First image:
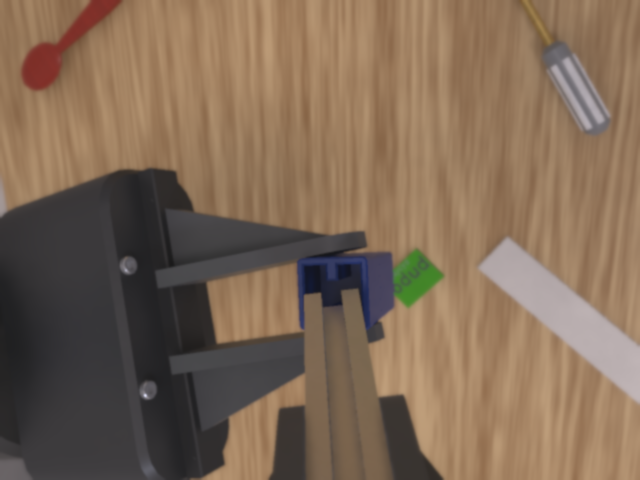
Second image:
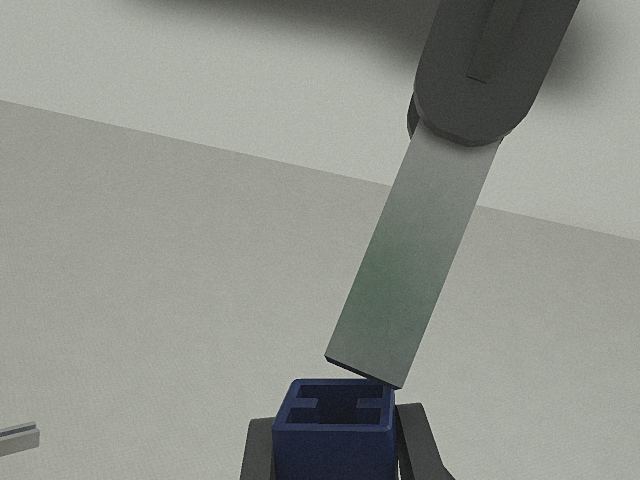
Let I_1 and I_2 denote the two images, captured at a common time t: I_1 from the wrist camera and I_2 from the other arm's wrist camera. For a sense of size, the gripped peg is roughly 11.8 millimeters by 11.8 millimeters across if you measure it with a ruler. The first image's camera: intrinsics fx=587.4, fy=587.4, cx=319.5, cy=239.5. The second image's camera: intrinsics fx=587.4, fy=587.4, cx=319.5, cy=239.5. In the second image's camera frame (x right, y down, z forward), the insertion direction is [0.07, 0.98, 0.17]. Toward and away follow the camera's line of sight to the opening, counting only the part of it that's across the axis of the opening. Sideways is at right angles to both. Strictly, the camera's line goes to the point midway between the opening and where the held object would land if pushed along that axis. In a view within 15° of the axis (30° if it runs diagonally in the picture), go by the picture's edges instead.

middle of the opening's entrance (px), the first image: (332, 293)
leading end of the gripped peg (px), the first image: (333, 313)
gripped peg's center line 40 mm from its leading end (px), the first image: (346, 441)
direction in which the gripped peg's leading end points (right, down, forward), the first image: [-0.03, -0.40, 0.92]
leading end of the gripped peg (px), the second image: (361, 370)
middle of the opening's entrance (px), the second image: (336, 400)
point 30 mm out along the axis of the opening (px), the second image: (323, 202)
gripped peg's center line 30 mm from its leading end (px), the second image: (435, 186)
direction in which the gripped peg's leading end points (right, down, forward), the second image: [-0.38, 0.93, -0.03]
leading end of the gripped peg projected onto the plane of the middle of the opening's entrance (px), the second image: (363, 397)
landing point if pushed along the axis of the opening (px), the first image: (338, 310)
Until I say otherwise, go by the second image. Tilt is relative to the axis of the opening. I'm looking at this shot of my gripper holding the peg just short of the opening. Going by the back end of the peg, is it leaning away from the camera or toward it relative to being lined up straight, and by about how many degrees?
Away from the camera, 13°
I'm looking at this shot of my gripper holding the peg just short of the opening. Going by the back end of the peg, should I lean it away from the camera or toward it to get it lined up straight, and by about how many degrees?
Toward the camera, 13°
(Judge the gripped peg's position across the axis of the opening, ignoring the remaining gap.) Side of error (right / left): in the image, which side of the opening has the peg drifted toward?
Right
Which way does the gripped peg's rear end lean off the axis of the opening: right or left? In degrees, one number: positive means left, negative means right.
-26
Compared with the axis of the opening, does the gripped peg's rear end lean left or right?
right
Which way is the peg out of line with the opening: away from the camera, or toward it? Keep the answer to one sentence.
It is out of line away from the camera.
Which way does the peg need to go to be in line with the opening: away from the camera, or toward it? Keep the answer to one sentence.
It needs to go toward the camera.
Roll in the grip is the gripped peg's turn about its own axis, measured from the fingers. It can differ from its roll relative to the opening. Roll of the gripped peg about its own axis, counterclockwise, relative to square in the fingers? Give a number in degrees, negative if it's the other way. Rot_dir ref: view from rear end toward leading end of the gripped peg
0
